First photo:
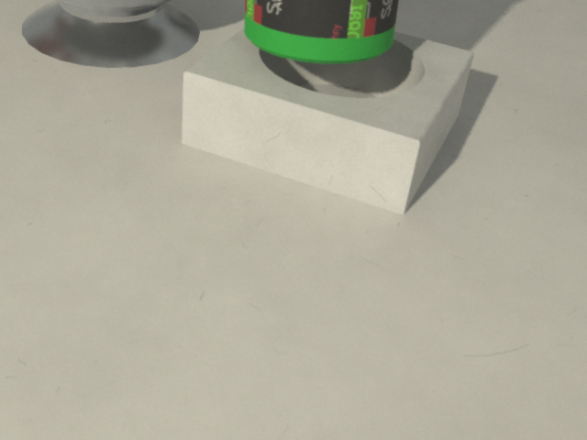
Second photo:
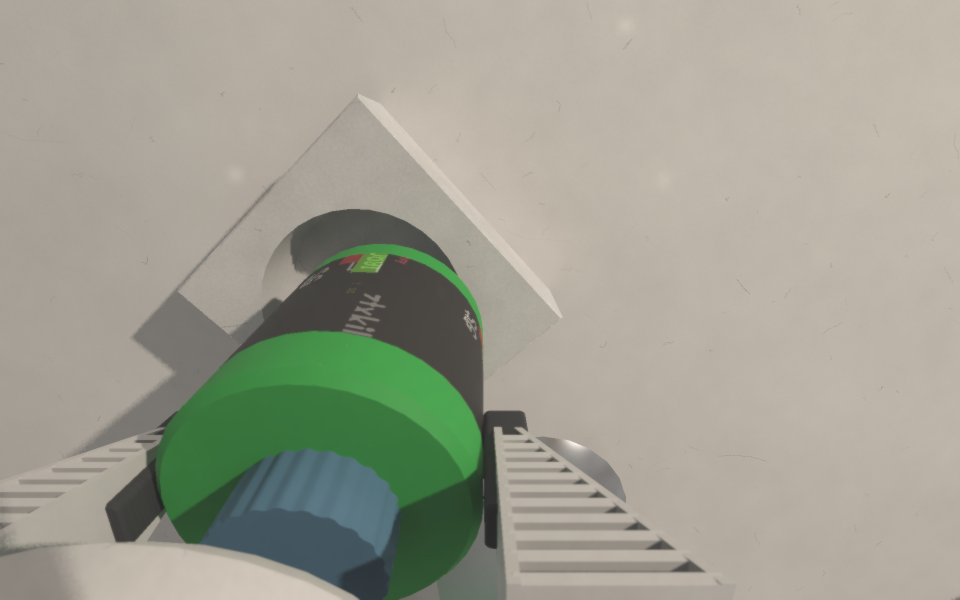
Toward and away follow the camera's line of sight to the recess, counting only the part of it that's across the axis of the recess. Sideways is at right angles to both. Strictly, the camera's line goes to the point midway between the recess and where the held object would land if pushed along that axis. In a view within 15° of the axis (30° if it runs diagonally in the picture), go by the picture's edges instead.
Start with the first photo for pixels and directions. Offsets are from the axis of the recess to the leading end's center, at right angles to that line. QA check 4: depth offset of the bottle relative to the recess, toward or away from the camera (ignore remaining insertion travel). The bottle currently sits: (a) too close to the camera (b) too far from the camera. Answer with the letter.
a
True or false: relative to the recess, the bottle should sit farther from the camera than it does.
True
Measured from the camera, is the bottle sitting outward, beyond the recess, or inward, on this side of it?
Inward
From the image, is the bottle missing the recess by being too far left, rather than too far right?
Yes
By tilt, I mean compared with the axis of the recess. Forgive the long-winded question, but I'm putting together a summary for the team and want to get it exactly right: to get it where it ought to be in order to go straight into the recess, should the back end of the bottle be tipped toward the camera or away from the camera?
Toward
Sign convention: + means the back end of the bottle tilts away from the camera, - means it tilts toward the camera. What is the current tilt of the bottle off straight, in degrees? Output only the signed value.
+5
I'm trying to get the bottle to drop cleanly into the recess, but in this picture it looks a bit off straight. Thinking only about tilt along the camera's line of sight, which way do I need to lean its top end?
Toward the camera
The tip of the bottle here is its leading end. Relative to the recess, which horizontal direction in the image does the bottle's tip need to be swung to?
Left
